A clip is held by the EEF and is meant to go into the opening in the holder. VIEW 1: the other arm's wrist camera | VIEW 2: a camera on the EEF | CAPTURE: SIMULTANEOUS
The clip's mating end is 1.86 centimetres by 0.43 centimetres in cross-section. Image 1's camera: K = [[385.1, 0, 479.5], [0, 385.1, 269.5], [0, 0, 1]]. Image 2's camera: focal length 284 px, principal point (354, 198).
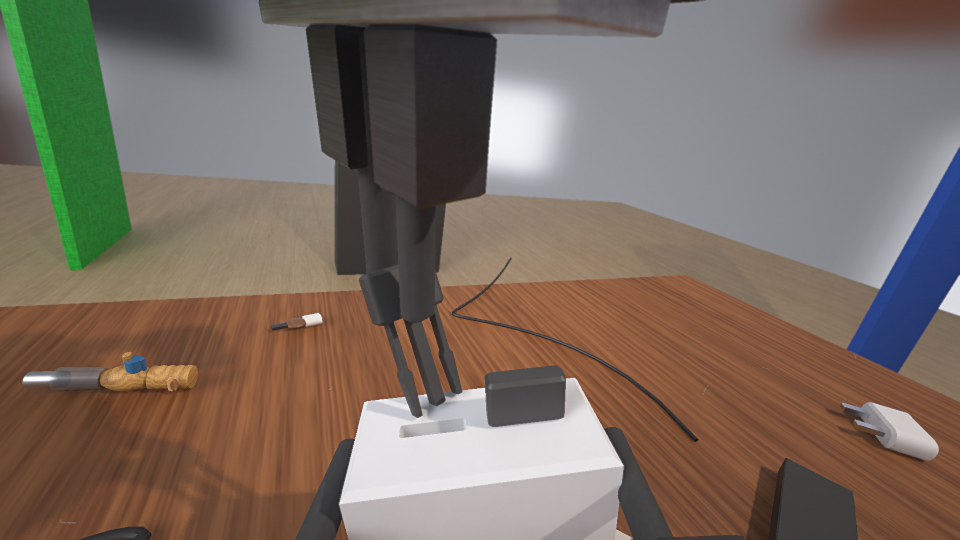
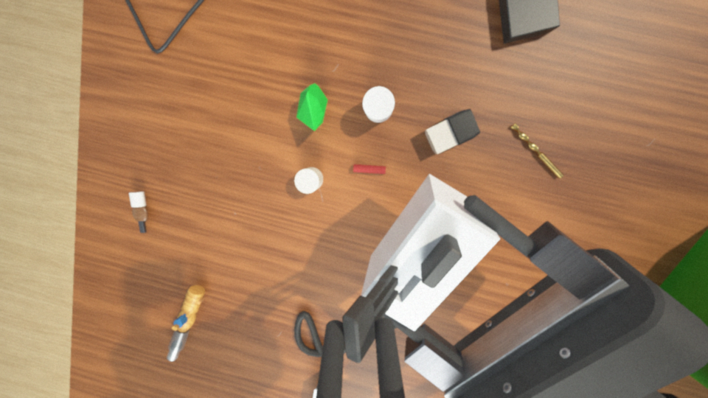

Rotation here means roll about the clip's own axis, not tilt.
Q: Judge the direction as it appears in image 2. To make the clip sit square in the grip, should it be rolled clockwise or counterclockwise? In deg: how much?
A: 0 deg
